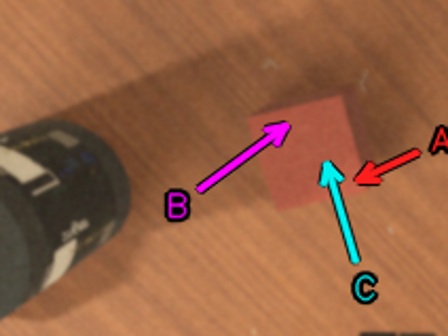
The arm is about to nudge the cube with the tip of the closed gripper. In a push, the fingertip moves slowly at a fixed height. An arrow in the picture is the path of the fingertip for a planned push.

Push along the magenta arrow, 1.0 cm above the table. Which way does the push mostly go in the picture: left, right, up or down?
right

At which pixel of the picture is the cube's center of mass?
(316, 145)

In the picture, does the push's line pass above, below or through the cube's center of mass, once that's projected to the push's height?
Above it

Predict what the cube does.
It slides, and turns clockwise by about 15° (seen from above).
